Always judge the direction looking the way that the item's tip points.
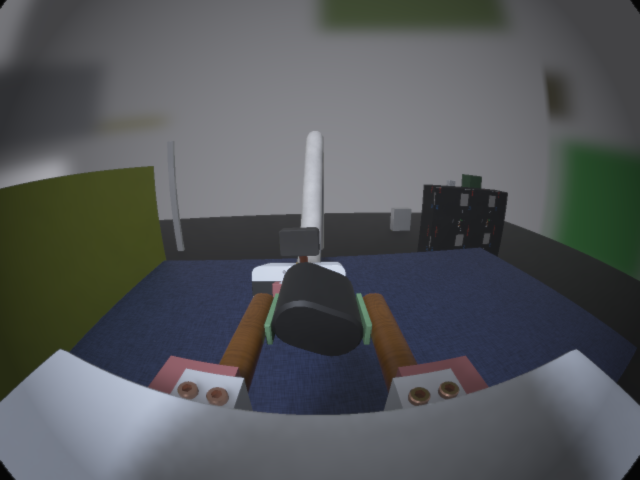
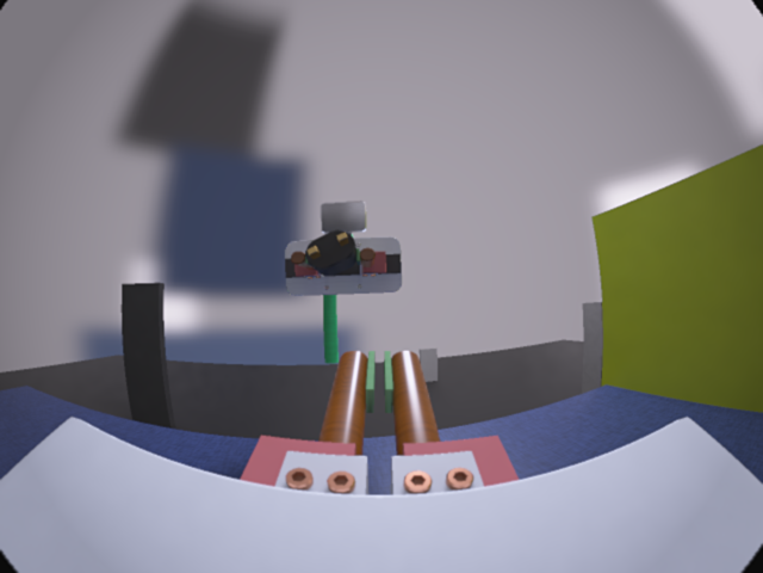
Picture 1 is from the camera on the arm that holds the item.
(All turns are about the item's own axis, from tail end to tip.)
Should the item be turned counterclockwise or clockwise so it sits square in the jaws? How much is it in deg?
counterclockwise, 23.1°
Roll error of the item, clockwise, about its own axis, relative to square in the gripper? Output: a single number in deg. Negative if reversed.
23.1
